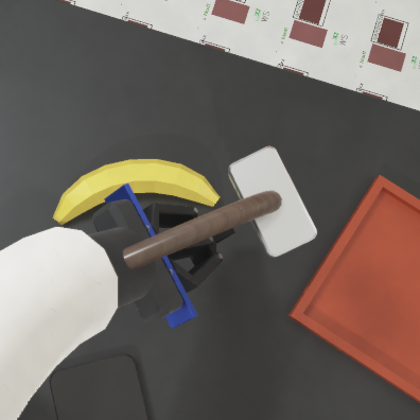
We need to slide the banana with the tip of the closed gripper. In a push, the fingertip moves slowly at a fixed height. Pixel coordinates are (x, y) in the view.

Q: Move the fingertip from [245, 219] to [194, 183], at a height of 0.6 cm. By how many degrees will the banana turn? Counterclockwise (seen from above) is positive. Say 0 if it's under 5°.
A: 15
